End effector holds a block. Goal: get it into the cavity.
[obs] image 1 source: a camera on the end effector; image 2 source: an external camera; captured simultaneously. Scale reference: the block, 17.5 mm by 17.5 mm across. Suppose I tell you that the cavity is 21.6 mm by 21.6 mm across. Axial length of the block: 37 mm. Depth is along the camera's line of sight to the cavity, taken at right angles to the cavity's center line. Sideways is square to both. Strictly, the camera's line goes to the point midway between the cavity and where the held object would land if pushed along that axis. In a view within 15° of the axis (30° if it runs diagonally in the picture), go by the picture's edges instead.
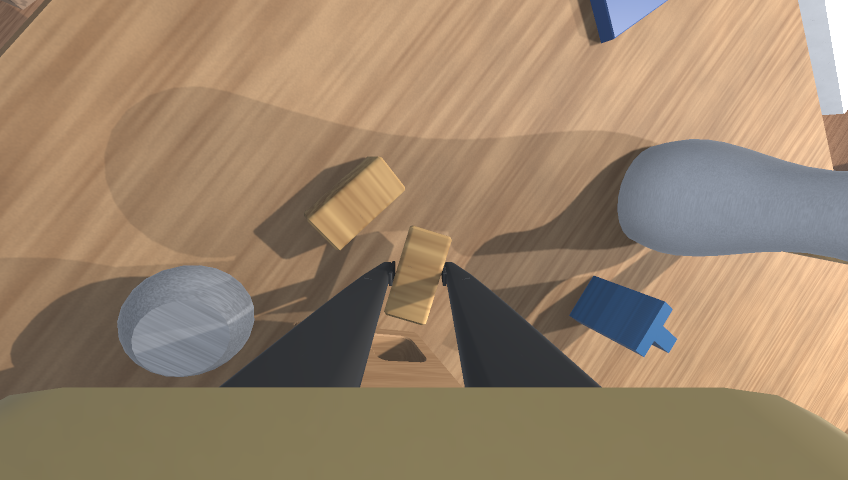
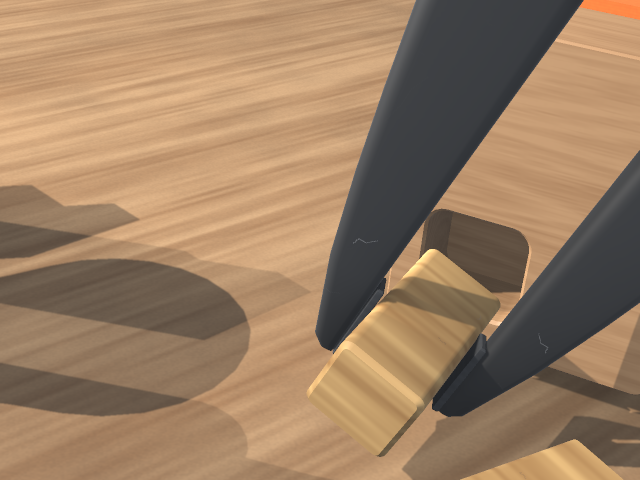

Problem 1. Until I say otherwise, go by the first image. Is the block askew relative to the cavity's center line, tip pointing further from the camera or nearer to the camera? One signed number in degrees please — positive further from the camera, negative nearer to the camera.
-4
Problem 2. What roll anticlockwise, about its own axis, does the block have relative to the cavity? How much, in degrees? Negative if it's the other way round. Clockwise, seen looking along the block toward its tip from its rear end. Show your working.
Across its tip, its midline runs from [386, 309] to [422, 320]
Matched to the cavity, that would run from [387, 312] to [420, 317]
So it's rolled about 24° clockwise
So: -24
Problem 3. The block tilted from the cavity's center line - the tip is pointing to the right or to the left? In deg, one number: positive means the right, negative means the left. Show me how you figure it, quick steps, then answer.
Tip at [404, 314]
30 mm back along its center line: [425, 246]
If it were straight, that would be at [424, 246]
The difference has a component of 0.9 px to the right
At about 2.42 px/mm, that's 0.9 / 2.42 = 0.4 mm
Its rear end leans asin(0.4 / 30) = 1° that way, so its tip points to the left
So: -1
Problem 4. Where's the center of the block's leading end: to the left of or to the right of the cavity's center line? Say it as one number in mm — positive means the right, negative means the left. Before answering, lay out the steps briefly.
Tip at [404, 314], cavity at [395, 347]
Gap along the axis ≈ 14.6 mm
Pushed straight in, it lands at [395, 346]
Its miss has a component of 0.2 px to the left
Scale that way ≈ 2.36 px/mm
Offset = 0.2 / 2.36 = 0.1 mm
So: -0.1
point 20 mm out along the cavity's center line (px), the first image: [408, 303]
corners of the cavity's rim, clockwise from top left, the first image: [364, 333], [408, 336], [428, 361], [379, 359]
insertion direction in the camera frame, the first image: [-0.28, 0.95, 0.11]
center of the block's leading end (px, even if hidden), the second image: [446, 300]
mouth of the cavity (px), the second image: [471, 268]
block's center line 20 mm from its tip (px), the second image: [403, 352]
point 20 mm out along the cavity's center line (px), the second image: [437, 311]
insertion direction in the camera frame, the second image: [0.44, -0.40, 0.81]
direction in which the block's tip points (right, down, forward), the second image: [0.48, -0.43, 0.76]
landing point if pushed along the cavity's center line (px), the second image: [471, 268]
